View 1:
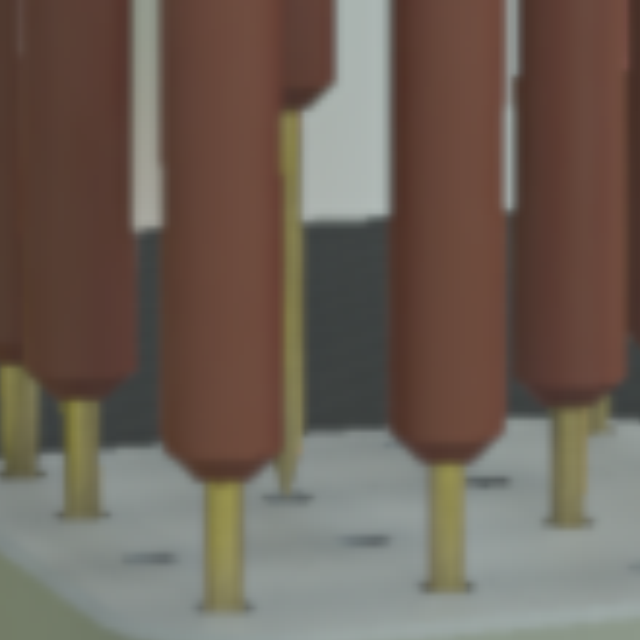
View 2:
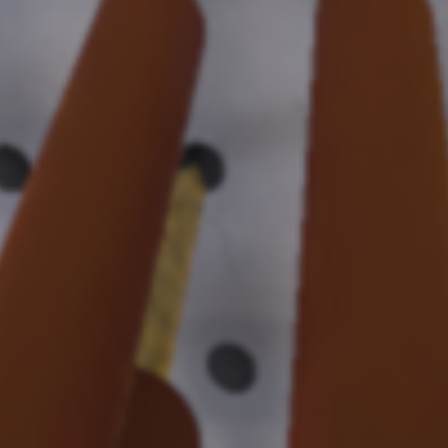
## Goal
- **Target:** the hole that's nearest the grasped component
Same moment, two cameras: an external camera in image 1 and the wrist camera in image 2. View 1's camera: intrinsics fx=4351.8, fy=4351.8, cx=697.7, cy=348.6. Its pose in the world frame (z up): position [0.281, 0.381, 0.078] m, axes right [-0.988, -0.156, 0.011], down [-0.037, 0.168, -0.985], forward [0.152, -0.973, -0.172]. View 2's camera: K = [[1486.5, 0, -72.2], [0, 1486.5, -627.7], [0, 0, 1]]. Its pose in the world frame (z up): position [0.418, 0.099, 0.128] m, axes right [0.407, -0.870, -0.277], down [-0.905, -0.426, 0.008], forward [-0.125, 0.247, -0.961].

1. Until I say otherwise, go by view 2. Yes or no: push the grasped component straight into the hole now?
Yes. It's lined up and straight, so guide it straight in.
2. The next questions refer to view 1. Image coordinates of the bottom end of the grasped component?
(285, 497)
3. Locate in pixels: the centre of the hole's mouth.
(287, 498)
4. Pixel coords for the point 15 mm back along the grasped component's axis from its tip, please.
(284, 290)
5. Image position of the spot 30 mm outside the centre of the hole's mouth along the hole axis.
(285, 81)
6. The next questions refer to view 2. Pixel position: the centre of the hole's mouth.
(200, 167)
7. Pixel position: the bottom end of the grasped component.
(193, 164)
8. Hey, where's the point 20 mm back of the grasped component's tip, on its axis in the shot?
(158, 326)
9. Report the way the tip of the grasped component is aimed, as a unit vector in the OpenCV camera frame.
[0.29, -0.01, 0.96]
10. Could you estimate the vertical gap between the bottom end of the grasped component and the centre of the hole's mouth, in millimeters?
0
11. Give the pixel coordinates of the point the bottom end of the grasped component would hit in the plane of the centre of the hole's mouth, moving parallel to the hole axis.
(194, 163)
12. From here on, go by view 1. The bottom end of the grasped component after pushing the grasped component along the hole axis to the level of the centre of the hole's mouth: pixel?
(285, 499)
